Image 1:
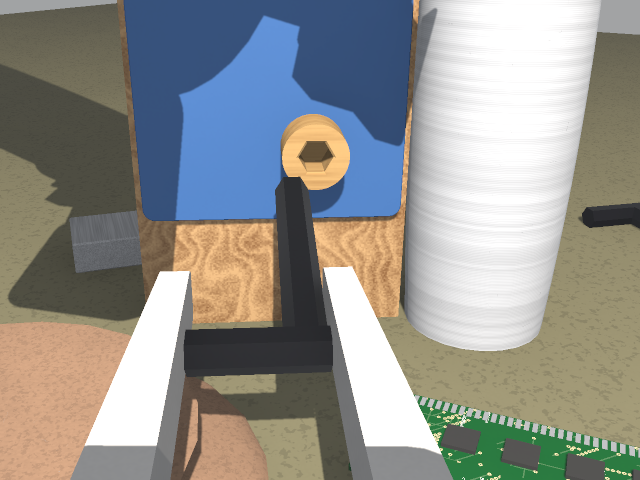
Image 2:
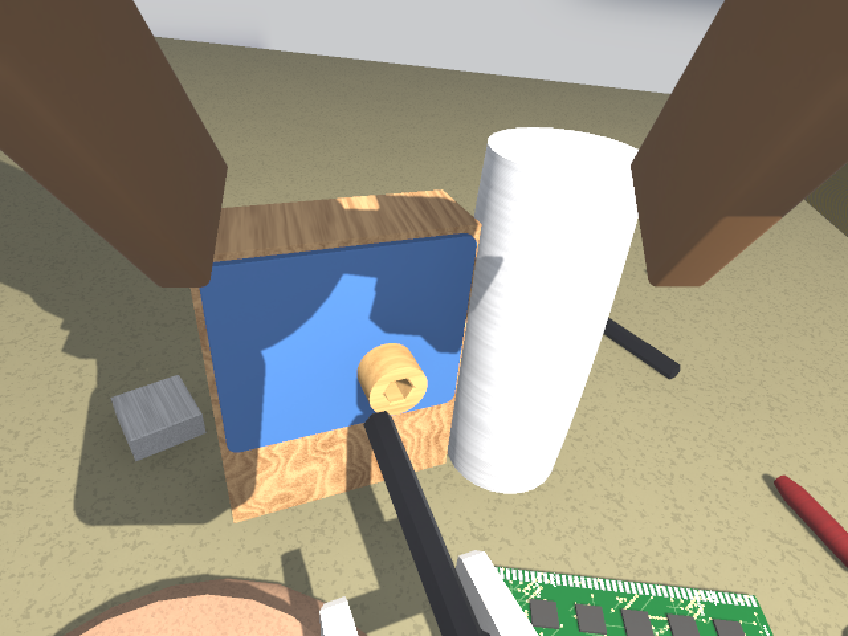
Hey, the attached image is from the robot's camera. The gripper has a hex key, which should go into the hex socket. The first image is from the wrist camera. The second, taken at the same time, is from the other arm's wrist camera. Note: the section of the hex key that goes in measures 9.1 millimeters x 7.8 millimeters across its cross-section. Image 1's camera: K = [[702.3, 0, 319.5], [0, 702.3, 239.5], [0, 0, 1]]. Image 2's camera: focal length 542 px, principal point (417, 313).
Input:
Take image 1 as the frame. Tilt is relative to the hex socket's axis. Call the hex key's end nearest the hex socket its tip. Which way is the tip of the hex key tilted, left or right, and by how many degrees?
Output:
Right, 2.4 degrees

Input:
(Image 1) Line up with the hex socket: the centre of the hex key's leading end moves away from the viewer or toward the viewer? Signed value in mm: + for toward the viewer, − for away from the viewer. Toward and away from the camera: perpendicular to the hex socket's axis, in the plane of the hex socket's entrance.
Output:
6.8

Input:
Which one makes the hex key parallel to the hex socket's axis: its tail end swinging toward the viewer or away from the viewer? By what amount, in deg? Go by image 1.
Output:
8.5 degrees toward

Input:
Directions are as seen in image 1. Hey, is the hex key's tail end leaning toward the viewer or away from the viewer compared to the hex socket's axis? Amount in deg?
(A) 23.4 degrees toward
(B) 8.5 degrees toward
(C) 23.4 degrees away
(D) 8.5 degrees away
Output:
D

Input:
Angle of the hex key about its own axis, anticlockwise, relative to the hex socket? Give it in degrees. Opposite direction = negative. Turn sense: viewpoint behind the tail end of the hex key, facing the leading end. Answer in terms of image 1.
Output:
0.0
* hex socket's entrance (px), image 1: (316, 157)
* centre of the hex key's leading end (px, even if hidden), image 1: (291, 188)
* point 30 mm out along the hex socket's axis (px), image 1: (327, 195)
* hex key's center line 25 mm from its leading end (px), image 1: (296, 237)
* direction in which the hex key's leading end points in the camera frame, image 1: [-0.08, -0.53, 0.84]
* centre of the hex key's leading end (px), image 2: (377, 419)
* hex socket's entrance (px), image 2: (398, 391)
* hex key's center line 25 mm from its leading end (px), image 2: (406, 493)
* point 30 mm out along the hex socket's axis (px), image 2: (441, 468)
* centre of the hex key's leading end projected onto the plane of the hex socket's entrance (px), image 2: (376, 417)
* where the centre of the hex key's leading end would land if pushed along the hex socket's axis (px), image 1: (291, 188)

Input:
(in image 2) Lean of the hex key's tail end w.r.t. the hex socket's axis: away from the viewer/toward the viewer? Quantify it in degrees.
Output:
8.0 degrees away

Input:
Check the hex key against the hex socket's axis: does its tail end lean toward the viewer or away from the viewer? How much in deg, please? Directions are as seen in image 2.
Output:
8.0 degrees away
